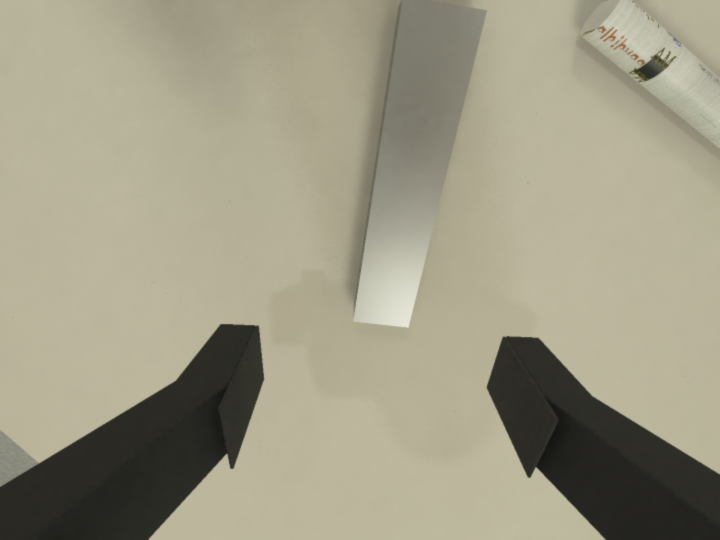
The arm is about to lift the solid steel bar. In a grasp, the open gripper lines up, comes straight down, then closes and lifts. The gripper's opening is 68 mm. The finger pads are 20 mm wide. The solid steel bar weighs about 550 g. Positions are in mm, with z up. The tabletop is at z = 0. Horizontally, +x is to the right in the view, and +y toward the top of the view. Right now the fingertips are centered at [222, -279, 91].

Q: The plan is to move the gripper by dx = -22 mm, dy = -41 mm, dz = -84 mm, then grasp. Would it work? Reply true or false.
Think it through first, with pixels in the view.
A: Open fingertips: [271, 309] and [389, 314]
Their height above the table: 7 mm
Way in: a finger hits the solid steel bar at [391, 325].
Answer: false

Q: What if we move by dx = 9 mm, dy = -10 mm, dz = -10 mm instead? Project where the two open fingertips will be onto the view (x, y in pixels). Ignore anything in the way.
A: [300, 356] and [502, 364]

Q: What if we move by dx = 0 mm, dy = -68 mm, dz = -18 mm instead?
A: [294, 448] and [449, 453]

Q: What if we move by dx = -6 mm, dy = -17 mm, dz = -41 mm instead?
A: [279, 319] and [437, 326]
